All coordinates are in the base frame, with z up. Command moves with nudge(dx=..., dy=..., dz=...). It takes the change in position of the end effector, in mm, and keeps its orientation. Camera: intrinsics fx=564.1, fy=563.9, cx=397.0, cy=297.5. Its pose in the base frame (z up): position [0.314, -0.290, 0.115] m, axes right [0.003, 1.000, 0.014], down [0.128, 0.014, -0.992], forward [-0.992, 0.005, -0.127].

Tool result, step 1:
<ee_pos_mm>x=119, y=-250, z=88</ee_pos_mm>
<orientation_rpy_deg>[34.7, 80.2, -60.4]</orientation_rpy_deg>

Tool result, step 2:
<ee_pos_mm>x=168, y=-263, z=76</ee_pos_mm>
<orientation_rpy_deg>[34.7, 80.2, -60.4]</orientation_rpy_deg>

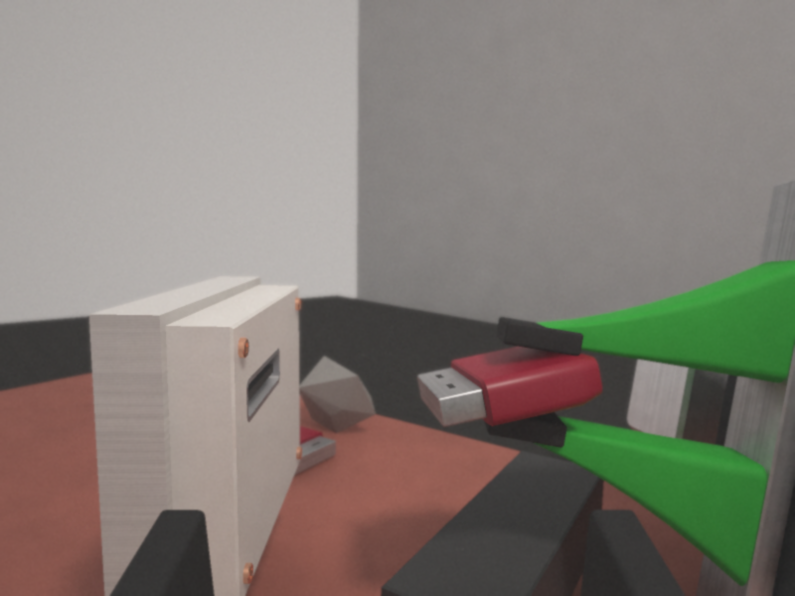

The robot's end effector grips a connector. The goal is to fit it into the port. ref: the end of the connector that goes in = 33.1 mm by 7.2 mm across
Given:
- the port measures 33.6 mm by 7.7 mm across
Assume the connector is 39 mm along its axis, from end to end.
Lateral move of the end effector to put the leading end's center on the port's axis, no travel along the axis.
nudge(dx=3, dy=0, dz=5)

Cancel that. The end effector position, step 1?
x=119, y=-250, z=88

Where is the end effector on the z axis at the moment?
76 mm

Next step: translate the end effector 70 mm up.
nudge(dx=0, dy=0, dz=70)

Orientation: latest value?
[34.7, 80.2, -60.4]
